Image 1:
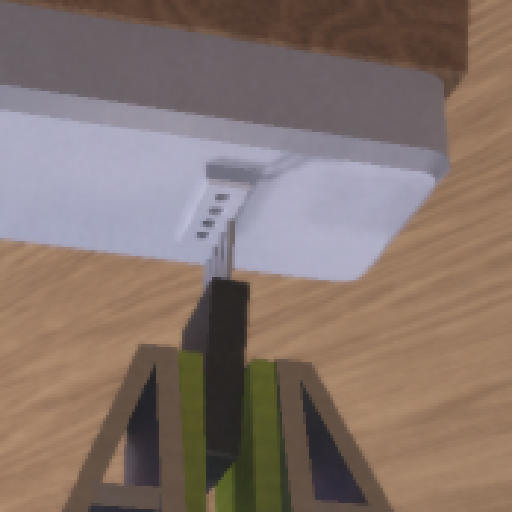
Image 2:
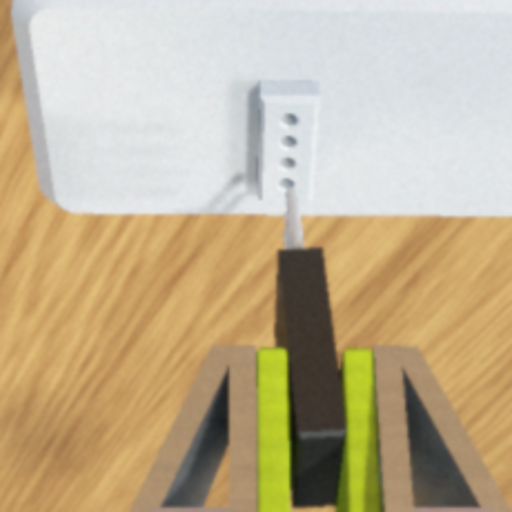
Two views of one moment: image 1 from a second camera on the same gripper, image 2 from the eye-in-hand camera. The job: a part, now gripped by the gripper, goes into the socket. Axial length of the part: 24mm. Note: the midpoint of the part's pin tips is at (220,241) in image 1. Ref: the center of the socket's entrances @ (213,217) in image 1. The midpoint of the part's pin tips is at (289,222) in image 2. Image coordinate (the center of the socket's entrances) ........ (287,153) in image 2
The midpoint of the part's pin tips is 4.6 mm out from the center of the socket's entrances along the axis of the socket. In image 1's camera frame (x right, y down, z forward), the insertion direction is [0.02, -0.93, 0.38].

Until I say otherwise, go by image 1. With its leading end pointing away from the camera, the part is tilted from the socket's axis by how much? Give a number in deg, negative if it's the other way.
+2

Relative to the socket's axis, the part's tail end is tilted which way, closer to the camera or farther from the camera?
Closer

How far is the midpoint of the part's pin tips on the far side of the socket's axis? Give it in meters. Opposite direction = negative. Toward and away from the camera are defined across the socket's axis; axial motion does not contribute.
-0.0033

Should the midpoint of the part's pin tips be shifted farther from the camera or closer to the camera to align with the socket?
Farther

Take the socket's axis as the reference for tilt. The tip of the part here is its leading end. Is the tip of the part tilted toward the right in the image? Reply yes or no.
yes

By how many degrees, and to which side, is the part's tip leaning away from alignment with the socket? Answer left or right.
4 degrees, right

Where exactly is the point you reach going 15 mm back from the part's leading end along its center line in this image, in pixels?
(209,383)

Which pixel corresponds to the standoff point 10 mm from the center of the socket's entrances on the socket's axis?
(212,307)

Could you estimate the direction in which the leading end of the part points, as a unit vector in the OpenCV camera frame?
[0.08, -0.91, 0.41]

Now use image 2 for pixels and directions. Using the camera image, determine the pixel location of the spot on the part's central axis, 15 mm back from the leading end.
(306,371)

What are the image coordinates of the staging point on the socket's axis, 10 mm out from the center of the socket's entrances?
(289,246)

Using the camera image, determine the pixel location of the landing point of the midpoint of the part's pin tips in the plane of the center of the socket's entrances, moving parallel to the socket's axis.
(288,181)

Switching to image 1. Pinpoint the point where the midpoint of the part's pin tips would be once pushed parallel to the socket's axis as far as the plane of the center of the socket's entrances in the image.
(220,200)
